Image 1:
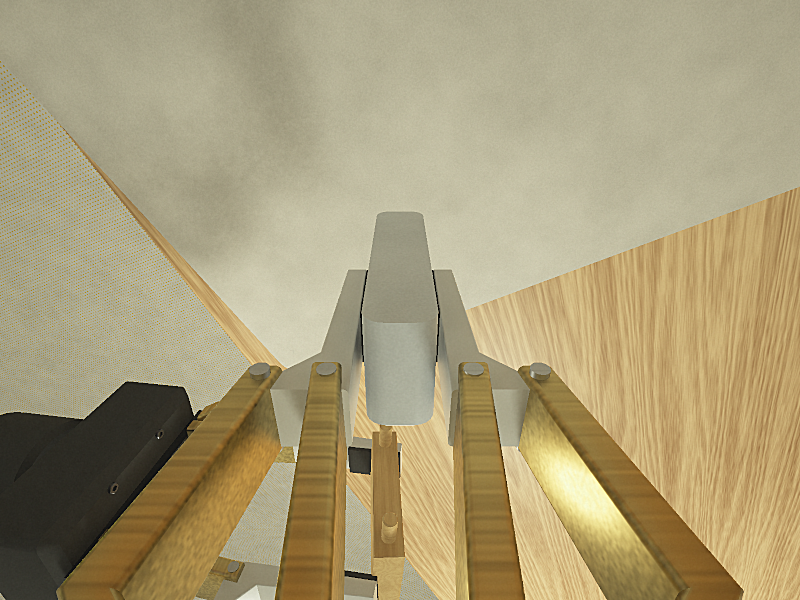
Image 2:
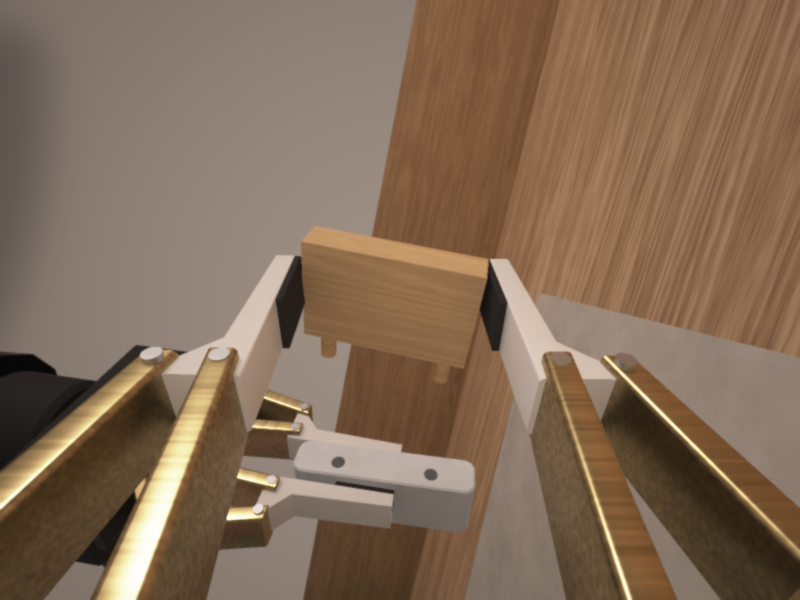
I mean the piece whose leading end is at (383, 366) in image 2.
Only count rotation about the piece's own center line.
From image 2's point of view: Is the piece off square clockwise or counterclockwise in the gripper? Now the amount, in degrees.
Clockwise, 12 degrees
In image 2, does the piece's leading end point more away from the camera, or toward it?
Away
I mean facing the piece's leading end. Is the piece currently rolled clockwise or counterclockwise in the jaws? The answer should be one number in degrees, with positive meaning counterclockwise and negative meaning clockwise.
12
